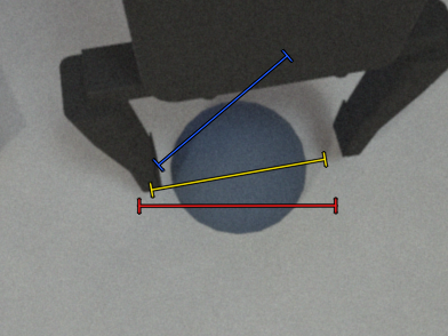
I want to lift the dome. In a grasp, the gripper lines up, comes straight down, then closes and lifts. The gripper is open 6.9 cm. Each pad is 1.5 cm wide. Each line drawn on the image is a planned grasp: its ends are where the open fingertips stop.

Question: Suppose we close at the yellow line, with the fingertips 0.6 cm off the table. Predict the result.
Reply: It's held firmly, and lifts cleanly.
